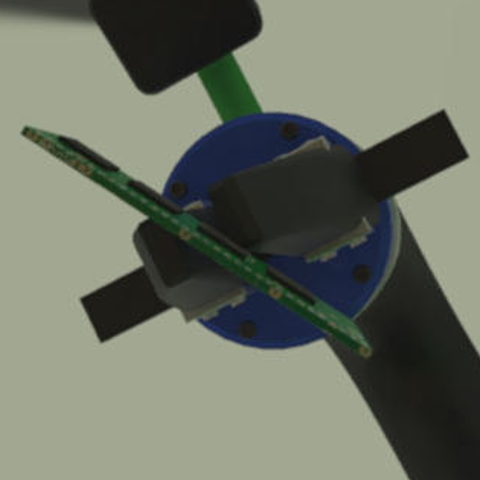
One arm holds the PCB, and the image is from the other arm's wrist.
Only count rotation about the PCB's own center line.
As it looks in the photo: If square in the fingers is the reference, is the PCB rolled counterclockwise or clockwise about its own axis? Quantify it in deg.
29 degrees counterclockwise

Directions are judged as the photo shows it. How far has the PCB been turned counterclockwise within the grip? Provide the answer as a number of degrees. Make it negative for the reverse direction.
29
